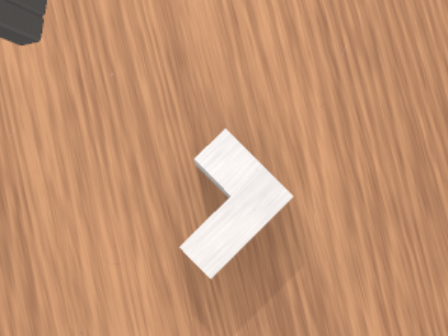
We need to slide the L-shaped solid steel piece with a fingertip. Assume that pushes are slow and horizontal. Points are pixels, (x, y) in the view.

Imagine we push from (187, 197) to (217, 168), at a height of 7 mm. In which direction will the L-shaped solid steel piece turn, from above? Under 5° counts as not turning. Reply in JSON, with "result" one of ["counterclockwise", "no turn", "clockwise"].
{"result": "clockwise"}
